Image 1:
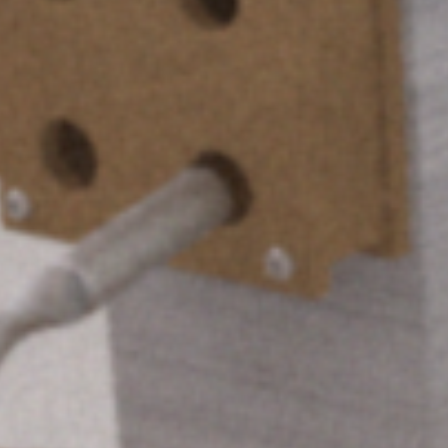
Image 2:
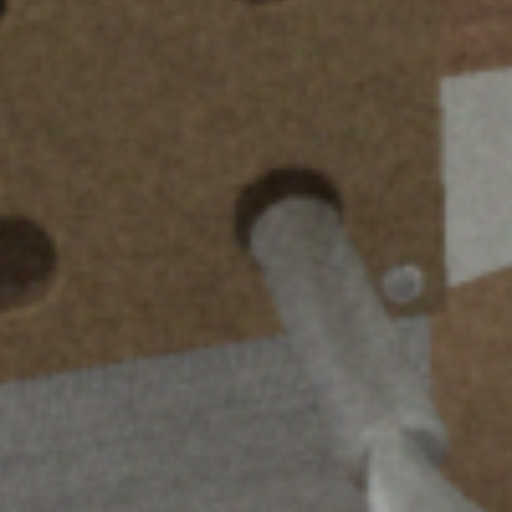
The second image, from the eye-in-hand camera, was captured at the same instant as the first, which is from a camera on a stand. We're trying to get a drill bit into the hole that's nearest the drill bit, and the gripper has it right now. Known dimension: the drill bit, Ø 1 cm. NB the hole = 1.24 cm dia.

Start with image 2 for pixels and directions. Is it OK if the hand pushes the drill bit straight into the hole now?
Not yet. Tilt the drill bit's back end 6 deg left and 5 deg to the near side, pivoting on its leading end. Then push it straight in.
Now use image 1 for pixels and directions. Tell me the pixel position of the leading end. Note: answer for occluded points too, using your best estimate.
(207, 194)
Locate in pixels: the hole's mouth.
(219, 191)
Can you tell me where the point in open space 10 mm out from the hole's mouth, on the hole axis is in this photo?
(180, 208)
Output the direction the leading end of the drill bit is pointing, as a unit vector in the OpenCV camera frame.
[0.41, -0.50, 0.76]
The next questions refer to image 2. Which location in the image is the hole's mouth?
(290, 220)
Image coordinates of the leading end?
(293, 230)
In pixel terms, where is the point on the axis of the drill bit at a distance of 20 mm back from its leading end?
(341, 332)
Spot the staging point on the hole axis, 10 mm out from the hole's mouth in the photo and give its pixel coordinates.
(302, 263)
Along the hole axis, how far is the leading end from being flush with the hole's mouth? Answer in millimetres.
2.9 mm
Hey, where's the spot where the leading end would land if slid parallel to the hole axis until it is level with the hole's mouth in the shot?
(290, 218)
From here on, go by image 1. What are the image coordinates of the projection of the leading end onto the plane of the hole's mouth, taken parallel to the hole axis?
(219, 189)
